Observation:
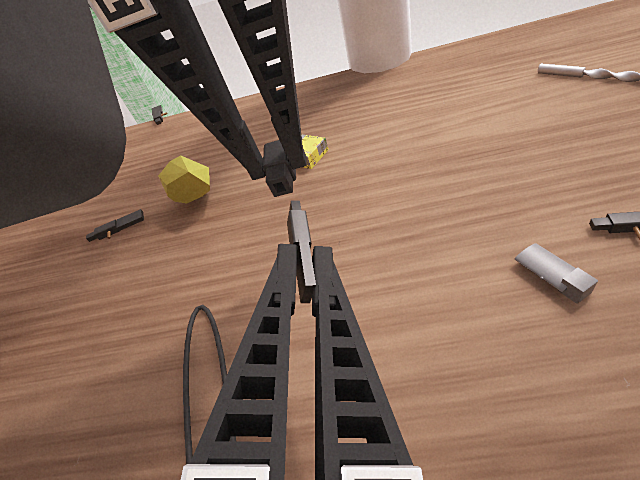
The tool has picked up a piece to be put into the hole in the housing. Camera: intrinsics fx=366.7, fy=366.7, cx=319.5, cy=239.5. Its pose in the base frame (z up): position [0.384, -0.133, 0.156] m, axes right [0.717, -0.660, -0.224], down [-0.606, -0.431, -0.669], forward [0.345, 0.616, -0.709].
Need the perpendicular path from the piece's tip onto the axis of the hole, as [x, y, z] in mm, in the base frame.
[-4.9, 4.2, -0.4]
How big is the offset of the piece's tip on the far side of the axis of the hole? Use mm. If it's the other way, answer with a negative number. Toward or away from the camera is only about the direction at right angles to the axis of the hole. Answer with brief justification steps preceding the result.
Tip at (294, 204), hole at (279, 187)
Gap along the axis ≈ 12.1 mm
Pushed straight in, it lands at (293, 183)
Its miss has a component of 3.8 px to the near side
Scale that way ≈ 1.72 px/mm
Offset = 3.8 / 1.72 = 2.2 mm
So: -2.2
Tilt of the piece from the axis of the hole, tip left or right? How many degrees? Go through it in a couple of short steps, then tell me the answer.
Tip at (294, 204)
30 mm back along its center line: (303, 264)
If it were straight, that would be at (295, 267)
The difference has a component of 7.4 px right
At about 2.85 px/mm, that's 7.4 / 2.85 = 2.6 mm
Its rear end leans asin(2.6 / 30) = 5° that way, so its tip points left
So: Left, 5°
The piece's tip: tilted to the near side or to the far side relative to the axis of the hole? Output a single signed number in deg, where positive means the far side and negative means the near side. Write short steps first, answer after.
Tip at (294, 204)
30 mm back along its center line: (303, 264)
If it were straight, that would be at (295, 267)
The difference has a component of 2.5 px to the near side
At about 1.59 px/mm, that's 2.5 / 1.59 = 1.6 mm
Its rear end leans asin(1.6 / 30) = 3° that way, so its tip points to the far side
So: 3
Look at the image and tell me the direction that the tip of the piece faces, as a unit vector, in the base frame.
[0.57, 0.82, 0.08]
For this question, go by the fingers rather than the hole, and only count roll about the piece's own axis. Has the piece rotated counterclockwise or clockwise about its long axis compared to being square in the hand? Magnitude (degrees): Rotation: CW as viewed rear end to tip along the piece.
Unclear from this view: probably between 15° clockwise and 13° counterclockwise. A closer look or another angle would help.
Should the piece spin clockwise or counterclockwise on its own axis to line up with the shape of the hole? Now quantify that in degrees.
Can't tell exactly from this view: probably between 15° counterclockwise and 43° counterclockwise. I'd look again from closer, or from another side.
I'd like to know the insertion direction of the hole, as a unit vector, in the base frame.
[0.65, 0.76, 0.11]
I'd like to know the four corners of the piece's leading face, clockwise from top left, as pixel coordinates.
(290, 200), (299, 200), (298, 209), (289, 209)
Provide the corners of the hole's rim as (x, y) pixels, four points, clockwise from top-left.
(272, 184), (281, 181), (286, 190), (277, 192)
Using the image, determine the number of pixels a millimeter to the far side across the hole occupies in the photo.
1.7
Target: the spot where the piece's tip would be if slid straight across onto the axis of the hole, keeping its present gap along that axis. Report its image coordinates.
(279, 208)
